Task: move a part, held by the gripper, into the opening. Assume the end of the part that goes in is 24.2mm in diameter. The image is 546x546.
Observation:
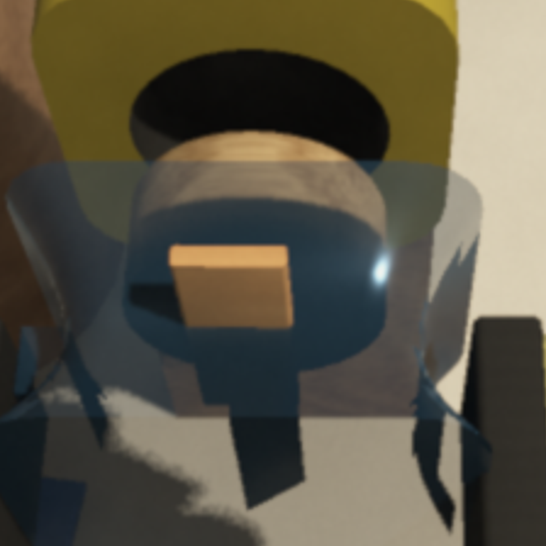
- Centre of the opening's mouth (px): (260, 134)
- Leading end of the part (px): (259, 205)
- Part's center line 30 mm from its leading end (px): (247, 497)
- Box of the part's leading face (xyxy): [138, 132, 378, 267]
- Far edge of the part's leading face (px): (257, 267)
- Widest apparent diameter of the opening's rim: 261 px
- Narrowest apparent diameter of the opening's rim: 158 px
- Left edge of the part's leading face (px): (138, 198)
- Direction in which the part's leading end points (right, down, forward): [0.00, -0.90, 0.43]
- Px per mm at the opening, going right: 10.3
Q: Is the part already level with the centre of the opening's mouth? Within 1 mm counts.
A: No
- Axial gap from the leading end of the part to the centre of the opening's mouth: 7.7 mm
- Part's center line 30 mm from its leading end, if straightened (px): (248, 497)
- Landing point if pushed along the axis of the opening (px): (262, 138)
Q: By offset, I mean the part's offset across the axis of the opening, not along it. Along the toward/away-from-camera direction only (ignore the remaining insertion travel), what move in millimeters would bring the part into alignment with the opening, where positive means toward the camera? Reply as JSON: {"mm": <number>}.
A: {"mm": 0.6}
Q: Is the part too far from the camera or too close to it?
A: Too far from the camera, by 0.6 mm.
